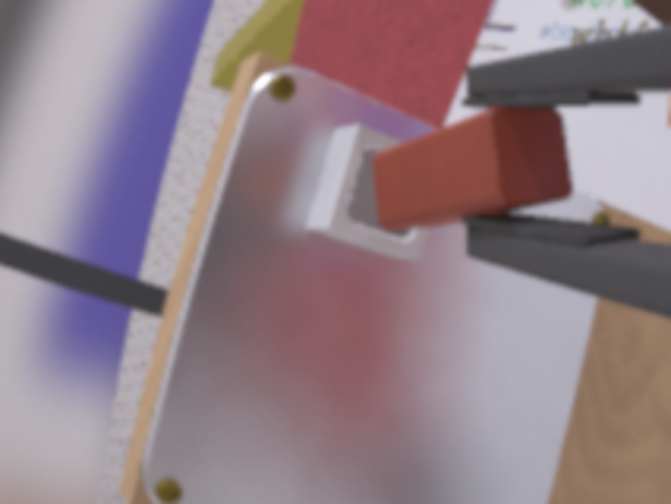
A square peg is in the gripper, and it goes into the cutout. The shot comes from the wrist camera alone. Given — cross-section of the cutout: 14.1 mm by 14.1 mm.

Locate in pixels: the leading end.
(408, 190)
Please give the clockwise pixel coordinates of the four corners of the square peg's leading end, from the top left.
(370, 152), (437, 151), (445, 226), (378, 231)
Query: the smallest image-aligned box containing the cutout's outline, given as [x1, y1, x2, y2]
[346, 144, 430, 241]
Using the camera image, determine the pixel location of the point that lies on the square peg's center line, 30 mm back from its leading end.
(512, 159)
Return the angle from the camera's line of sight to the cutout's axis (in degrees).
29 deg
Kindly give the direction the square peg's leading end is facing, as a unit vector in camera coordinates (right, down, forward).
[-0.58, 0.21, 0.79]
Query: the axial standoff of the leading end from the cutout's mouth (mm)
9.2 mm
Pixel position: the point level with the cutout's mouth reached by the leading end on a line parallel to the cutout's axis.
(383, 191)
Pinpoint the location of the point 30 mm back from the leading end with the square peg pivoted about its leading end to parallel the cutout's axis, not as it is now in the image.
(515, 186)
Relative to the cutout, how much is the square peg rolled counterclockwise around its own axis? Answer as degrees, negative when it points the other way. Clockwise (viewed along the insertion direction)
21
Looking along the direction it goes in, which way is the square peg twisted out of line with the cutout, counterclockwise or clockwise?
It's twisted 21° counterclockwise out of line.
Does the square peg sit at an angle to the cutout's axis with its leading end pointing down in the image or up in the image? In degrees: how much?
Down, 7 deg
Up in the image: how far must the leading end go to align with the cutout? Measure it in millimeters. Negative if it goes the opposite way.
-0.4
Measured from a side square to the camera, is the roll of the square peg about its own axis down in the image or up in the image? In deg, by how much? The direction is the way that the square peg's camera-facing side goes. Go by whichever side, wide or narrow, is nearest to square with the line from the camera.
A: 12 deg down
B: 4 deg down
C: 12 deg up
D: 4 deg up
C
